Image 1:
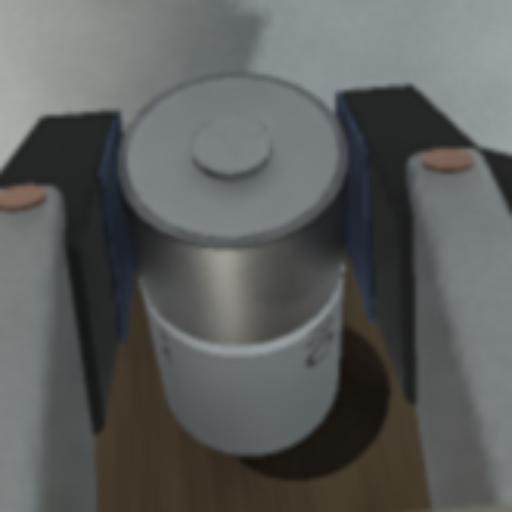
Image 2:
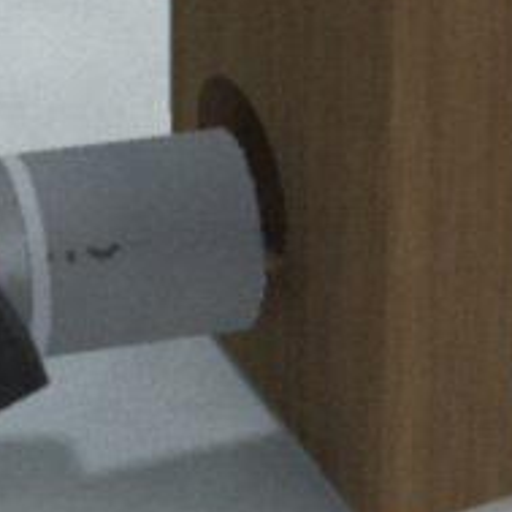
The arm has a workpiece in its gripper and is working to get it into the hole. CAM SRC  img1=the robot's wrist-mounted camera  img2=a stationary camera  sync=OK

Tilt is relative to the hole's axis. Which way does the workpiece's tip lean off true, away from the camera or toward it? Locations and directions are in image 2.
Toward
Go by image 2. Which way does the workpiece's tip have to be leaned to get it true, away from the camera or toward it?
Away
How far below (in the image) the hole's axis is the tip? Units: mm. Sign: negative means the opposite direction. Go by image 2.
6.5
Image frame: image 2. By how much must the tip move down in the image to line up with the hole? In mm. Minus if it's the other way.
-6.5
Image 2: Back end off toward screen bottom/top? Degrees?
Toward screen top, 8°
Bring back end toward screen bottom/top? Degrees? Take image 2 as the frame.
Toward screen bottom, 8°
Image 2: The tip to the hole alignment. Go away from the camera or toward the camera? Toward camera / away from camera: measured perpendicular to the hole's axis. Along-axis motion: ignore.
Away
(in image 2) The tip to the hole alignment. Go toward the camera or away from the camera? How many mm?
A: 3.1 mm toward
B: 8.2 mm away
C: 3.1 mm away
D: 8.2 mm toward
C
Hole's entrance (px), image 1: (300, 393)
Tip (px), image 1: (250, 371)
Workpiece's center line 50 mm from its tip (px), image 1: (232, 151)
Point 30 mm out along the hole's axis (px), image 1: (262, 276)
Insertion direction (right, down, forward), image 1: [0.20, 0.71, 0.68]
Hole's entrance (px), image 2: (240, 174)
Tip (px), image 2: (235, 228)
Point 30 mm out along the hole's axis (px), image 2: (28, 234)
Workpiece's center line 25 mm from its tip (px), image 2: (47, 253)
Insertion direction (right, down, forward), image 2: [0.90, -0.24, 0.38]
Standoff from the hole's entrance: 4.0 mm
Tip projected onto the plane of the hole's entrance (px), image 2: (262, 220)
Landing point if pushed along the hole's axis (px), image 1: (255, 384)
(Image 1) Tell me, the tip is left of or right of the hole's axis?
Left
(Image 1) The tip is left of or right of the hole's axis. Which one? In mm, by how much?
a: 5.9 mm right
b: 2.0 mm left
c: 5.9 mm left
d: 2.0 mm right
c
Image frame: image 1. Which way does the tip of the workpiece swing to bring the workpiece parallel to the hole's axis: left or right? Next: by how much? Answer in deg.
Right, 8°
